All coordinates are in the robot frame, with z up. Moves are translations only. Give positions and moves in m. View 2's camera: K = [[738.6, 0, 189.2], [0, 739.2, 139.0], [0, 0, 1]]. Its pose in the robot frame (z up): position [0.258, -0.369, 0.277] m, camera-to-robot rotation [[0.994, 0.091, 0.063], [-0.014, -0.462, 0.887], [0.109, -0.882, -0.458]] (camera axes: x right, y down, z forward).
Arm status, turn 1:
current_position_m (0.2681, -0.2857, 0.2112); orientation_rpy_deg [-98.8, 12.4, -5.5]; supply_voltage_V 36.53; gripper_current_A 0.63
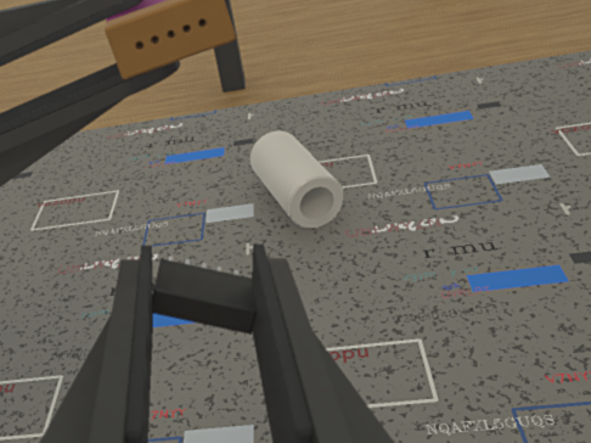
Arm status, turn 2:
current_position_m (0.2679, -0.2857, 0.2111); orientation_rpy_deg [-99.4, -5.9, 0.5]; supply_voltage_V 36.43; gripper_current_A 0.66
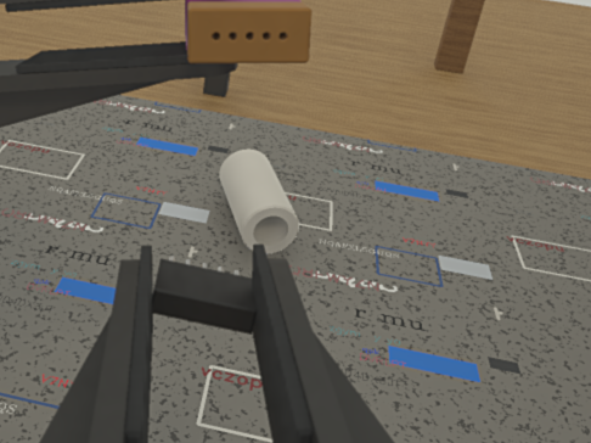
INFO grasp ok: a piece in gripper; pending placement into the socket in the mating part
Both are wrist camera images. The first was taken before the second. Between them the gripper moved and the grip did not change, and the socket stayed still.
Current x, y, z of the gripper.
(0.2679, -0.2857, 0.2111)
